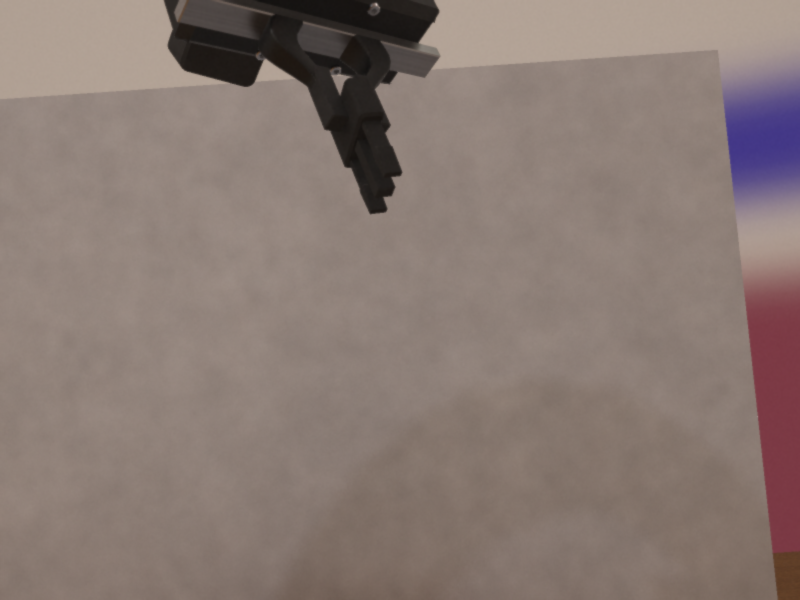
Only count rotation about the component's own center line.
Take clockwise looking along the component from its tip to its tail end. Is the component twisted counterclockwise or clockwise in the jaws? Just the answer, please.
counterclockwise
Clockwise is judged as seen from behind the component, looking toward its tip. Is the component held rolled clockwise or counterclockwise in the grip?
clockwise
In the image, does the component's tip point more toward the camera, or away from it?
toward
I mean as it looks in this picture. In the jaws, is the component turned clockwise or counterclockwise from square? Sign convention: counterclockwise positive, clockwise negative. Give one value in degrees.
17
